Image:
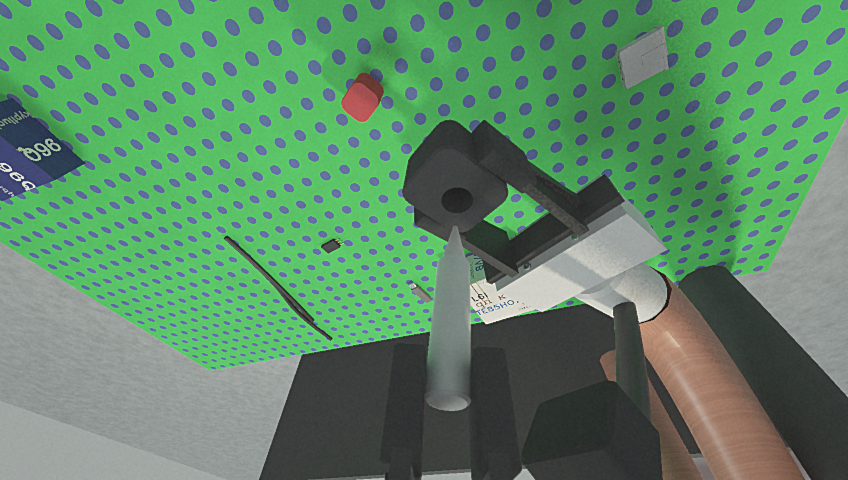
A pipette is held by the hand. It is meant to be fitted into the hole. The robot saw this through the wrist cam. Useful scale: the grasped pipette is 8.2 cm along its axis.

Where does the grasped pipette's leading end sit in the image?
(455, 227)
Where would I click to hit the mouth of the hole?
(457, 200)
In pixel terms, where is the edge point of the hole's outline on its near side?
(456, 187)
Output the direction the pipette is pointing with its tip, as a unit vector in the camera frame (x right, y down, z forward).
[0.10, -0.67, 0.74]
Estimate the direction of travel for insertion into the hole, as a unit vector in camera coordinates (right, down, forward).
[0.06, -0.69, 0.72]
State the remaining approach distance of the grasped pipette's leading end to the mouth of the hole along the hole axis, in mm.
6.3 mm
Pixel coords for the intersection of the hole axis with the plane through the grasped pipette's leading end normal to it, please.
(457, 208)
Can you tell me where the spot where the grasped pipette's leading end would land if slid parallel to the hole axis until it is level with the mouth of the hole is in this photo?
(455, 219)
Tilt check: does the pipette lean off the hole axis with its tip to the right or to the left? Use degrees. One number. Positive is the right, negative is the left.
2.2
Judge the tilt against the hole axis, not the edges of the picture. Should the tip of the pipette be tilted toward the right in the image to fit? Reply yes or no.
no
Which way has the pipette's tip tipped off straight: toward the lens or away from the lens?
Away from the lens, by 1.9°.
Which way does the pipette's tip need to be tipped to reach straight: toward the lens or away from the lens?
Toward the lens, by 1.9°.
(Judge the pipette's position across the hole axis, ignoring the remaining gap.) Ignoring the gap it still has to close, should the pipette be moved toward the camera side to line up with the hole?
Yes
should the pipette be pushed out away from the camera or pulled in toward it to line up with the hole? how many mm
pulled in toward the camera, 11.6 mm
